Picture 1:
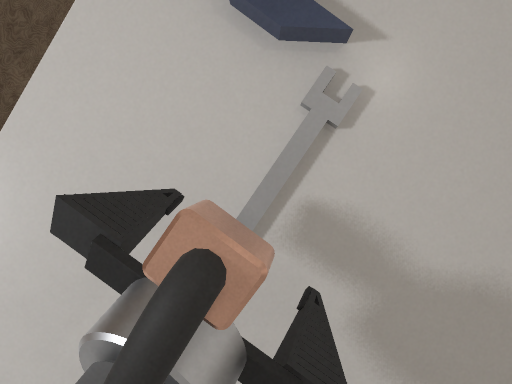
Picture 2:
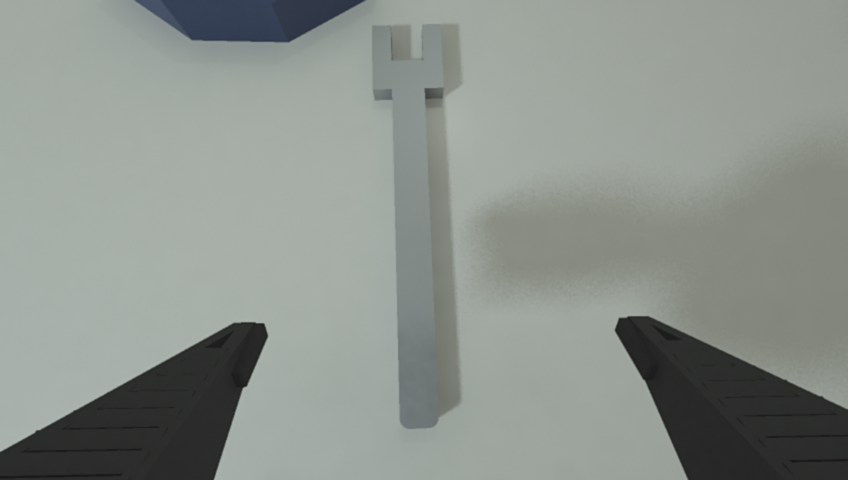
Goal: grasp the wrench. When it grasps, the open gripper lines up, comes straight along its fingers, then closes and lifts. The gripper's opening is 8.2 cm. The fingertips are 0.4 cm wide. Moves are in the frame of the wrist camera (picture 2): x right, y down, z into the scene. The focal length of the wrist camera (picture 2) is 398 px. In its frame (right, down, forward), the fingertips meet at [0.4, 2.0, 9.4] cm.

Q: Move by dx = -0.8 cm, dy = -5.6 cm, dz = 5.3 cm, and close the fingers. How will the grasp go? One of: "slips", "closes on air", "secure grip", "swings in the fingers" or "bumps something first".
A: closes on air

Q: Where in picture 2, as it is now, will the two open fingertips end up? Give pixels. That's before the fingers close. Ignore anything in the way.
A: [301, 143] and [523, 141]

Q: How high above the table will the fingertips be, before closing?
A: 1.9 cm

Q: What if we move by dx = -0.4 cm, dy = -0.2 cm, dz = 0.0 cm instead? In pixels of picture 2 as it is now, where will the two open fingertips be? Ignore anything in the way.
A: [250, 321] and [598, 316]
